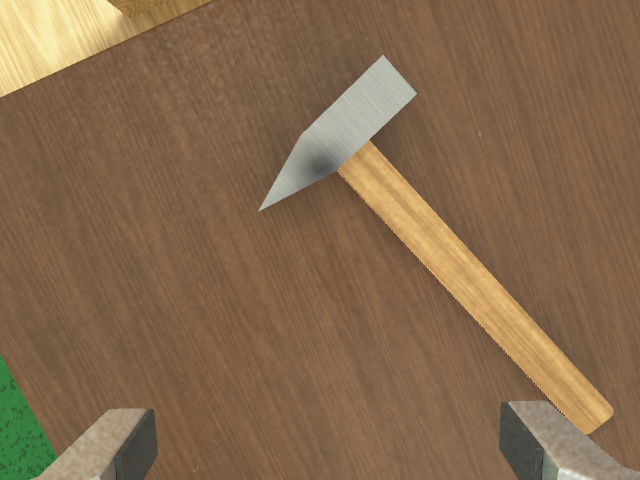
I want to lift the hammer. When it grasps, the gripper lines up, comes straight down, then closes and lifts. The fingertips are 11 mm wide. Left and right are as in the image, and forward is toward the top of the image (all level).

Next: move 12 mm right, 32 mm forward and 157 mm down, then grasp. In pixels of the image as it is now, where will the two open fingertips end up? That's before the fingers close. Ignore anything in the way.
(279, 210) and (410, 207)

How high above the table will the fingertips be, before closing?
18 mm

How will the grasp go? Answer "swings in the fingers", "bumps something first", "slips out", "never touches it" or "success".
bumps something first
